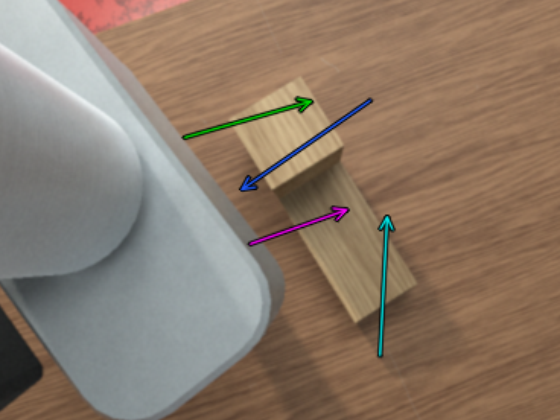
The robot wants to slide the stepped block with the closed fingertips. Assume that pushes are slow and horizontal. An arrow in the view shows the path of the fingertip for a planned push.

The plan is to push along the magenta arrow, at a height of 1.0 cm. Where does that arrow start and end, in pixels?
From [250, 244] to [346, 210]

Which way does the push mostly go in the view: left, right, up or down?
right

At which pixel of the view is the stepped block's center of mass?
[312, 184]

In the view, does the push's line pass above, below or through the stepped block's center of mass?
Below it

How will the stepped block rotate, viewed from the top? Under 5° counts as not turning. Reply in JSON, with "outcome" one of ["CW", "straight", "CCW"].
{"outcome": "CCW"}
